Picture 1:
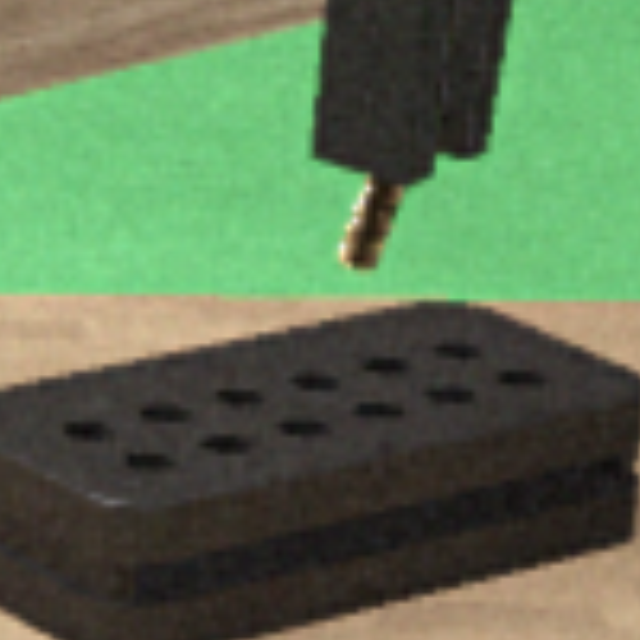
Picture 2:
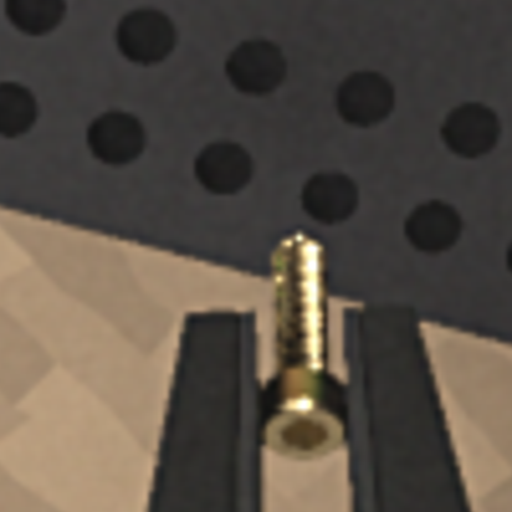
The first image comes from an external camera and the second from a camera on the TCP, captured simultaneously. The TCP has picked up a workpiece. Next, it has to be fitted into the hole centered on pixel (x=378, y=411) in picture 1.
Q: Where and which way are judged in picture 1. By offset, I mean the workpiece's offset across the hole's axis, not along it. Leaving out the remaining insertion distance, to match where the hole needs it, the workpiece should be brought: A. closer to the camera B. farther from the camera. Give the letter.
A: B
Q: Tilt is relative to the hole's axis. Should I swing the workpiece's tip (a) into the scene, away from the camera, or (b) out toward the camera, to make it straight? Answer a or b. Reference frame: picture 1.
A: b
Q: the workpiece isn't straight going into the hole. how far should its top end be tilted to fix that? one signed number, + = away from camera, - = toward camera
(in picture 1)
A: +9°
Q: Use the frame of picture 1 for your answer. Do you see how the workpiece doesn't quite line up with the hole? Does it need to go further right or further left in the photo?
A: It needs to go further right.
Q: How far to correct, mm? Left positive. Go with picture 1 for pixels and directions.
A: -4.0 mm
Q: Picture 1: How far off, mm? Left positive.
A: 4.0 mm
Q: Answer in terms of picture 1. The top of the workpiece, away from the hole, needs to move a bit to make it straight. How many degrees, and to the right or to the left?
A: 15° to the left
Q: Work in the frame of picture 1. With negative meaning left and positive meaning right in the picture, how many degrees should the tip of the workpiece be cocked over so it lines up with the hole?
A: 15°
